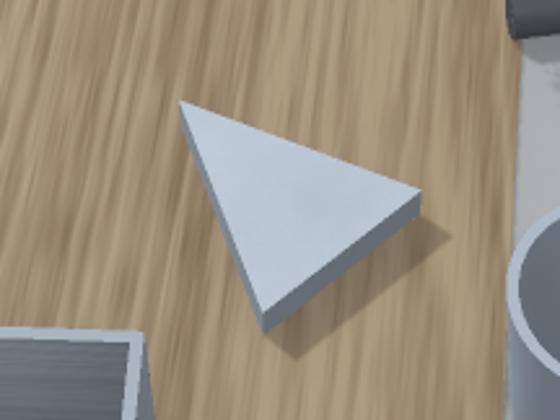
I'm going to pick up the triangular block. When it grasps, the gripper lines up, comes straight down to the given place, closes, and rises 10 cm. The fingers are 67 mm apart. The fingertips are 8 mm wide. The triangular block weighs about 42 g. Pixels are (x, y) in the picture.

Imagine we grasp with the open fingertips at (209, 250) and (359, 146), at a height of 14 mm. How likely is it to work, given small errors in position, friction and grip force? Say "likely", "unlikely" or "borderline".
borderline
